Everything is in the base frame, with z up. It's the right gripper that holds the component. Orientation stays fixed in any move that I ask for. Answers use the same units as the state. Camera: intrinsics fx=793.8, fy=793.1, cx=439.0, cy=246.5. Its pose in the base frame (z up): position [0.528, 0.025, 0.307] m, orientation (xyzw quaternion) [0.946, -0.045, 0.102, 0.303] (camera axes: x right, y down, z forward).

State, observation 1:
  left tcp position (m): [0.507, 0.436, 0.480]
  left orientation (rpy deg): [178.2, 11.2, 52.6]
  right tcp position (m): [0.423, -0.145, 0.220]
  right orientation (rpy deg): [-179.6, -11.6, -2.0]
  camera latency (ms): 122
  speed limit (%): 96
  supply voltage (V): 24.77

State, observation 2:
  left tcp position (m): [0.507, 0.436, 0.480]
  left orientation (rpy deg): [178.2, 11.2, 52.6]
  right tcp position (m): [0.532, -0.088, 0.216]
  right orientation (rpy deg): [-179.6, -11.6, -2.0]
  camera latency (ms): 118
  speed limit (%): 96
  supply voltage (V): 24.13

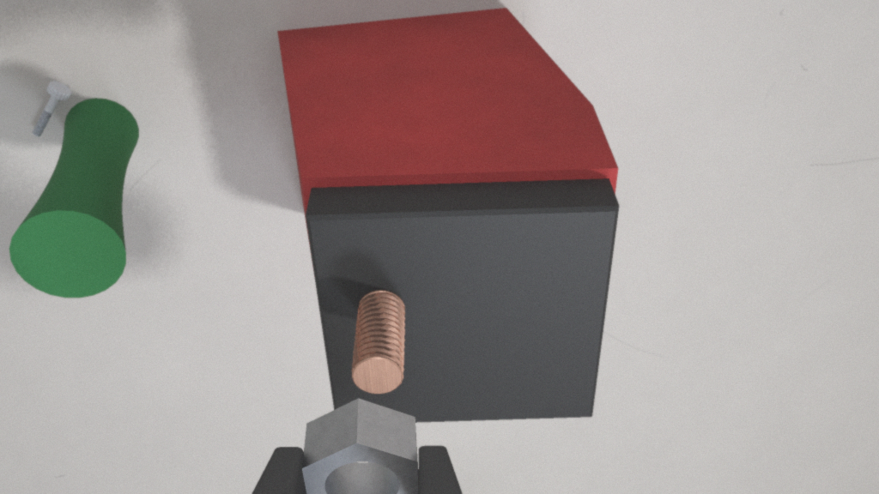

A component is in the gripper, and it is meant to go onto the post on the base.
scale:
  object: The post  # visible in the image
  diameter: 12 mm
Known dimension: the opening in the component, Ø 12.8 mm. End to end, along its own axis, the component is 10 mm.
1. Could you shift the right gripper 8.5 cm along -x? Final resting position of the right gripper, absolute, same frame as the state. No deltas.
[0.447, -0.088, 0.216]

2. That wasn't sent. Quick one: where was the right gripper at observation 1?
[0.423, -0.145, 0.220]
